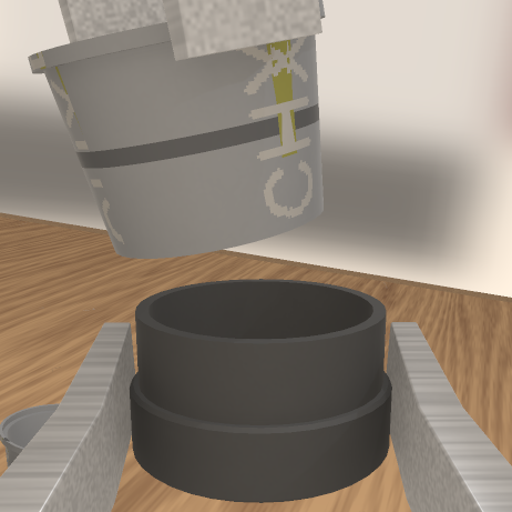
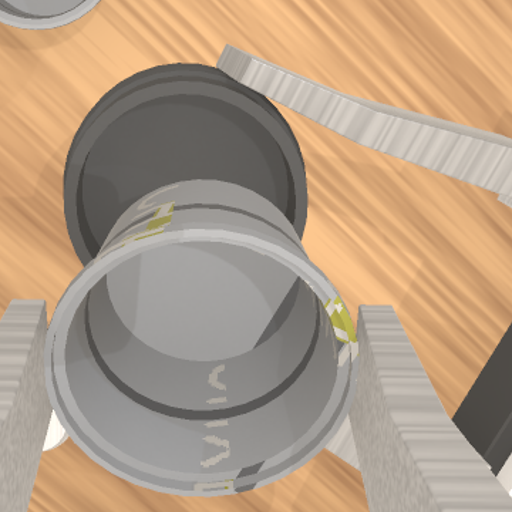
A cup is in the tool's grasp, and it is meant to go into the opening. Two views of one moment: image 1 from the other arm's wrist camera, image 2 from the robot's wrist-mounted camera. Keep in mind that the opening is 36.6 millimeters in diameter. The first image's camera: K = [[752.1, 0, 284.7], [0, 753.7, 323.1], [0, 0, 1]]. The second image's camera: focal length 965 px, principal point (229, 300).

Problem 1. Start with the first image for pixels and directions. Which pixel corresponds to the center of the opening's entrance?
(261, 306)
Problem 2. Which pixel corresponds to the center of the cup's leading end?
(219, 226)
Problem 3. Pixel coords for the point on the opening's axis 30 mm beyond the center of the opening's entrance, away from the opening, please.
(261, 116)
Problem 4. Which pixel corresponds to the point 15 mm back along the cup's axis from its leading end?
(197, 125)
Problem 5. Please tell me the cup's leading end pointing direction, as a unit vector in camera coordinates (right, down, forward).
[0.18, 0.93, 0.33]
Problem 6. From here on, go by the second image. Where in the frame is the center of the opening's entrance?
(186, 205)
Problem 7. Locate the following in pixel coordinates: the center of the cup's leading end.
(203, 275)
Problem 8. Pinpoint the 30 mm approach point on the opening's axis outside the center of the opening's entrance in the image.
(189, 249)
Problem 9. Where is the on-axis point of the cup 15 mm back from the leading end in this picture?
(202, 323)
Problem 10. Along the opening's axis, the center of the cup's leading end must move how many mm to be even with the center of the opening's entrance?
14.0 mm
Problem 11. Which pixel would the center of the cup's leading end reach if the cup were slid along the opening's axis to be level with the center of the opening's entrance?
(200, 253)
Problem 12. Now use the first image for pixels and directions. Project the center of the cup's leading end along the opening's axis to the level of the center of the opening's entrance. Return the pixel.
(221, 315)
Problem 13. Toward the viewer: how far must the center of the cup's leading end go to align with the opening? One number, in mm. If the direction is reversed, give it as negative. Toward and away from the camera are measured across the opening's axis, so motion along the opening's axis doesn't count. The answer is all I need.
-5.7
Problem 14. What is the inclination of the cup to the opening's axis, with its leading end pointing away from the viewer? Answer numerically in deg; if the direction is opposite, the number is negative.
3
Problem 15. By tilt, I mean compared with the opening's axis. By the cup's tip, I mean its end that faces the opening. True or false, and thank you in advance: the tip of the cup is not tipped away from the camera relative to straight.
False
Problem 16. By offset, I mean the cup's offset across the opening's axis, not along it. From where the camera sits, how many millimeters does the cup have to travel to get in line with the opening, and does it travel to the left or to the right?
6.4 mm, to the right
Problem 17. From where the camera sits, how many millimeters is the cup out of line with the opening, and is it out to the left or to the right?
6.4 mm, to the left
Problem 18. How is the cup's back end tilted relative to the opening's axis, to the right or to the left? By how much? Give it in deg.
11 deg left
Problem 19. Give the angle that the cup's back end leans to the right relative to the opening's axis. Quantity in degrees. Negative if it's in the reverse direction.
-11
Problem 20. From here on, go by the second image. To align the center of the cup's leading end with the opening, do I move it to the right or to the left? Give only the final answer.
Left
